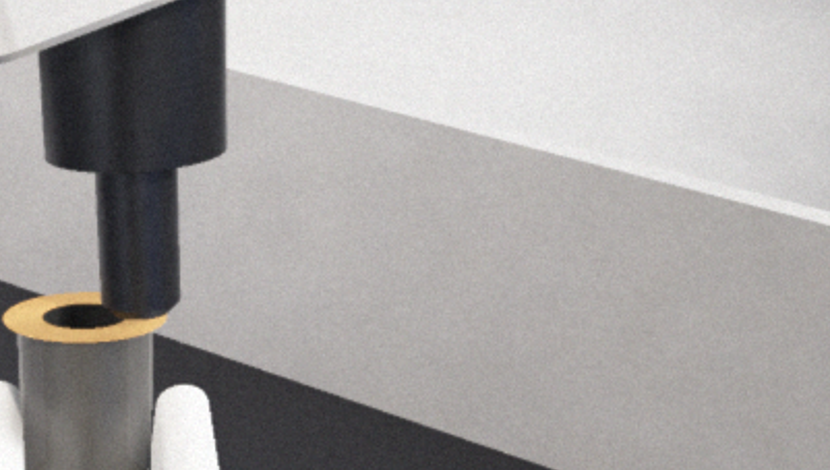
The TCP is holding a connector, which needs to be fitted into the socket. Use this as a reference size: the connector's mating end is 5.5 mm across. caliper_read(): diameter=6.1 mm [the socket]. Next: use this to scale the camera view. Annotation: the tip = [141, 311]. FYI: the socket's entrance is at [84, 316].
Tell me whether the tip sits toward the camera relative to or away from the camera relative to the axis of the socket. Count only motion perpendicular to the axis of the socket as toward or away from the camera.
toward

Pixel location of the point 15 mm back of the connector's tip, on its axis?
[133, 89]

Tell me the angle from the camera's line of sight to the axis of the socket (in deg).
72°

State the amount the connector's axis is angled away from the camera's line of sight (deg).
72°

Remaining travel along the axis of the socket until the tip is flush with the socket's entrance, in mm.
1 mm

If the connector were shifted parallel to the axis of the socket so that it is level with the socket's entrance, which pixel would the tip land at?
[141, 328]

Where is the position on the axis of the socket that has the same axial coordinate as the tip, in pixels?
[84, 299]
